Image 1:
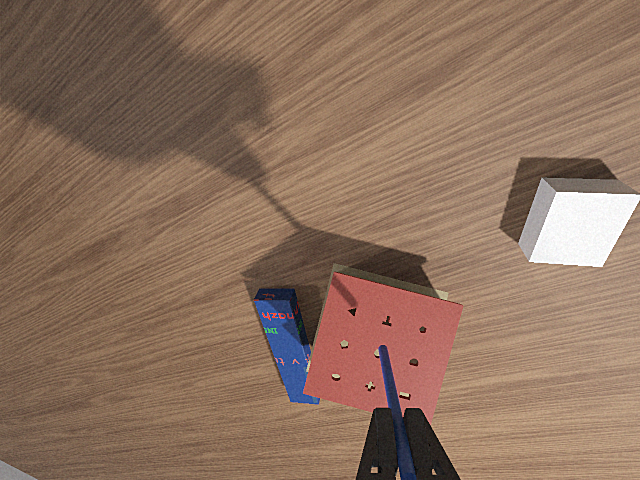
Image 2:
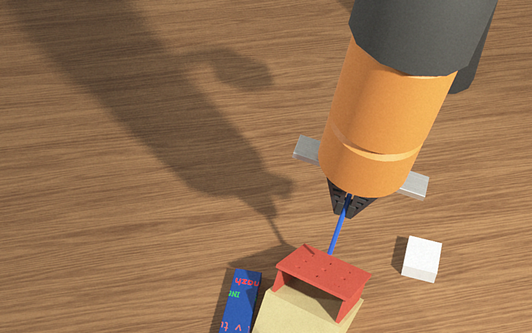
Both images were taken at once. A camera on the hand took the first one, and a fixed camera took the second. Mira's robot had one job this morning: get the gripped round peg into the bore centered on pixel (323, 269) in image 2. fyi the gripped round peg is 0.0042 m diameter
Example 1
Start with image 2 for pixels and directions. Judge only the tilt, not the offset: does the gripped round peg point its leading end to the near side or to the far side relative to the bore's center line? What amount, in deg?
12 degrees to the far side
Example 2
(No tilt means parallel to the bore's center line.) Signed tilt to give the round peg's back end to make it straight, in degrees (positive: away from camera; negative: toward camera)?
+12°
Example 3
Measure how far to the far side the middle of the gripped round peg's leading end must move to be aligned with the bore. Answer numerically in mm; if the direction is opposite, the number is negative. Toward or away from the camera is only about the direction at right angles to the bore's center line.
-7.4
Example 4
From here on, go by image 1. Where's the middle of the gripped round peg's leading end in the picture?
(382, 348)
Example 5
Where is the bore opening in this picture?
(379, 353)
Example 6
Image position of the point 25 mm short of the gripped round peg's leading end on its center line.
(390, 387)
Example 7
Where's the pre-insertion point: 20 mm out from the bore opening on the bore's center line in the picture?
(384, 372)
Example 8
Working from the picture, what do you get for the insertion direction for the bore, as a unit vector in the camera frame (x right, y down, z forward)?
[0.04, -0.04, 1.00]
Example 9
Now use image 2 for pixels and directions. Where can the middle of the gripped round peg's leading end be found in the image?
(329, 253)
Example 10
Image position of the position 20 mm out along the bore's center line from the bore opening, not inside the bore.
(331, 248)
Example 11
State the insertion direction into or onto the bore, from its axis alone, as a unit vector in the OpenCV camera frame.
[-0.28, 0.91, 0.30]
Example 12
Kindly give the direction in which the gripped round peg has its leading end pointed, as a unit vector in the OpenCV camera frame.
[-0.23, 0.85, 0.48]
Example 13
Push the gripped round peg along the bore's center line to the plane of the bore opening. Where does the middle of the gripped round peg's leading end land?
(325, 266)
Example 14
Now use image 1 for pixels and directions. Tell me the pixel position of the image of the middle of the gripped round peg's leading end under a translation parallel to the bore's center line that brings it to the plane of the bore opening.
(379, 339)
